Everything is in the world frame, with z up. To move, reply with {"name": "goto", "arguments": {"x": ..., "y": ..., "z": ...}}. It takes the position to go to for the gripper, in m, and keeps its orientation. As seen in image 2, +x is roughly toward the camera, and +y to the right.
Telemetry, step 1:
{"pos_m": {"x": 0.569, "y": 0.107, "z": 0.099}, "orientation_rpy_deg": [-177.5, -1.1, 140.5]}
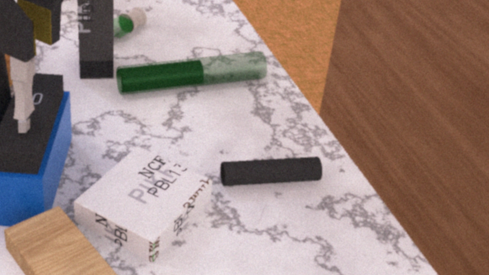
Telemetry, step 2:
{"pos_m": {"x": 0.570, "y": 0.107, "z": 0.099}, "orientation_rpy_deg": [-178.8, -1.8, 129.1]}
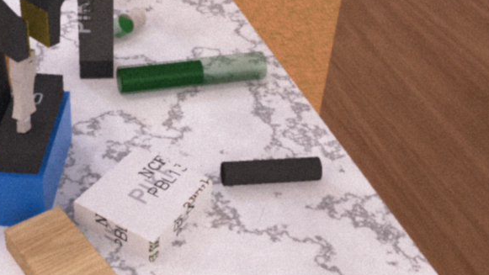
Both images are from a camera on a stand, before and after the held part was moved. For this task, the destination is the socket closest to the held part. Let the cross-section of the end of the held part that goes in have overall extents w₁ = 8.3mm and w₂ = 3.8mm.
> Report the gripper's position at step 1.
{"x": 0.569, "y": 0.107, "z": 0.099}
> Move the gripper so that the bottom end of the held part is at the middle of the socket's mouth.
{"name": "goto", "arguments": {"x": 0.569, "y": 0.107, "z": 0.098}}
